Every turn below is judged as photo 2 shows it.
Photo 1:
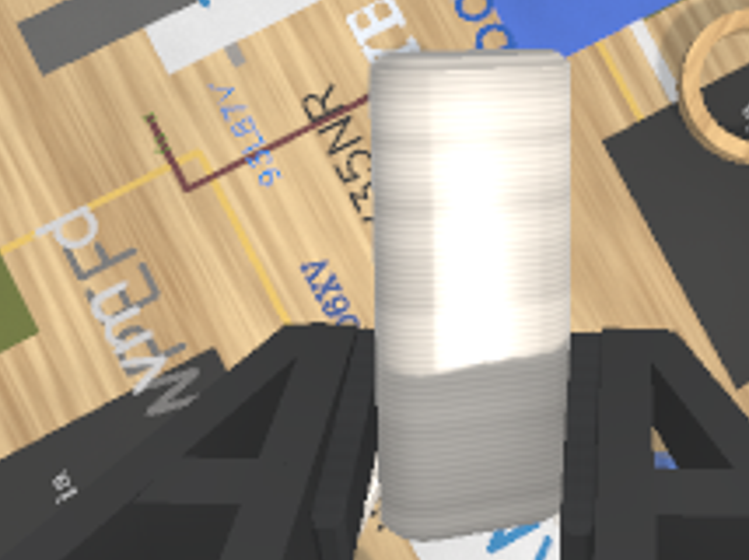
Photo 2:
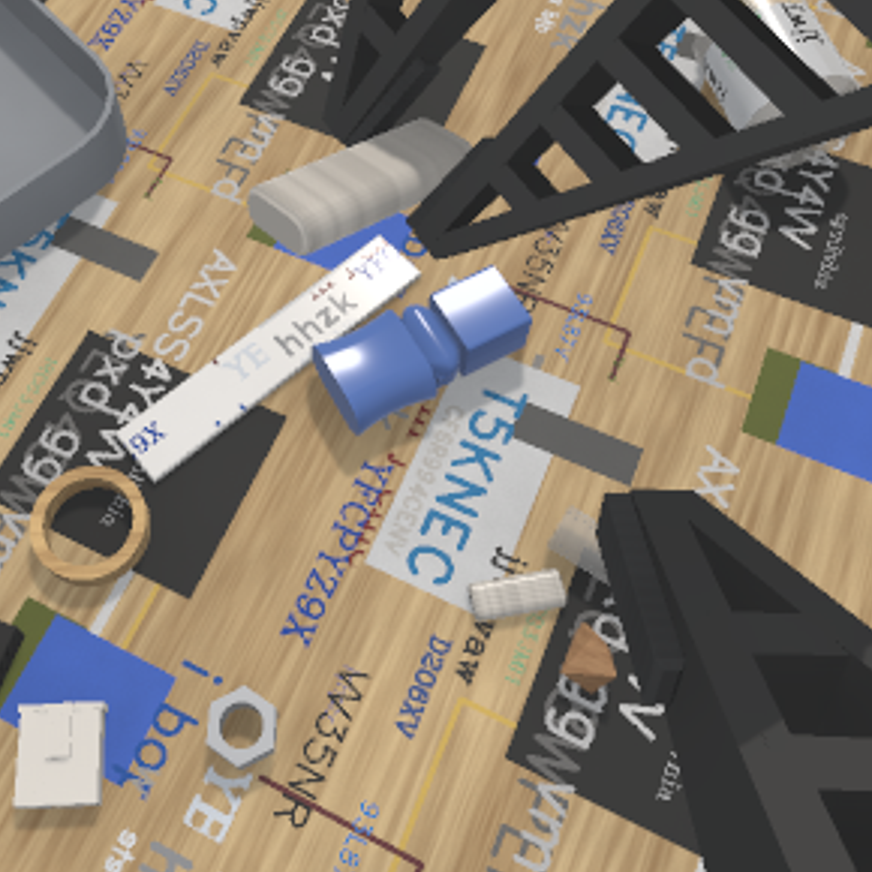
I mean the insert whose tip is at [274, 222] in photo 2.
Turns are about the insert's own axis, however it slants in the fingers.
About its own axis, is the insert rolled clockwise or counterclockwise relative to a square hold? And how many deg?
counterclockwise, 23 degrees
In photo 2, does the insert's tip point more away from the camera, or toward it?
toward
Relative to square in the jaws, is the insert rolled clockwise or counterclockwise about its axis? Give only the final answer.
counterclockwise
